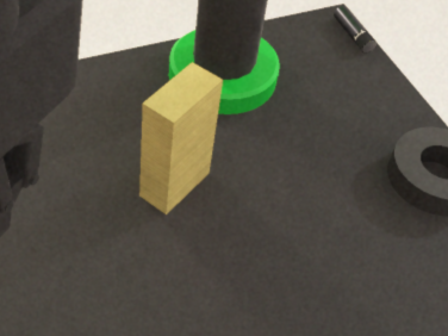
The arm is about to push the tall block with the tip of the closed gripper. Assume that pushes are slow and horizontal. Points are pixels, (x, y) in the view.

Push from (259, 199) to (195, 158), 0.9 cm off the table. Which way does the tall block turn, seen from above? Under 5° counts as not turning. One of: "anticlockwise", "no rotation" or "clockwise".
anticlockwise
